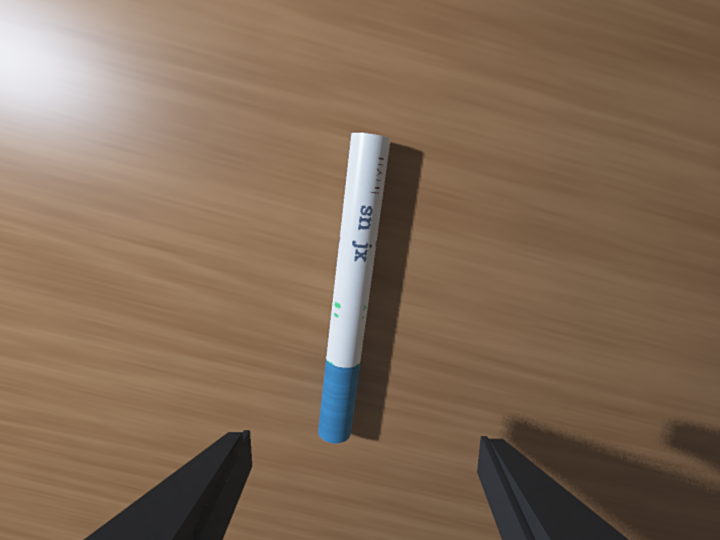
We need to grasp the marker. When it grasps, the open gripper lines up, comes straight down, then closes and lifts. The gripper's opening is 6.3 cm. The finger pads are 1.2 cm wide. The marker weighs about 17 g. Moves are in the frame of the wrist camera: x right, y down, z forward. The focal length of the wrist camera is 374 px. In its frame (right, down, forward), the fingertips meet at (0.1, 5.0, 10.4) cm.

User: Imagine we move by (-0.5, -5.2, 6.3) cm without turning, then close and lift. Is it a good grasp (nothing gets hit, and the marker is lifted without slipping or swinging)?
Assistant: Yes

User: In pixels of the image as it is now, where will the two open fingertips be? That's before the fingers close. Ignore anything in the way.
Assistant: (281, 265) and (422, 268)

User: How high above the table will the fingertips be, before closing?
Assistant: 0.6 cm
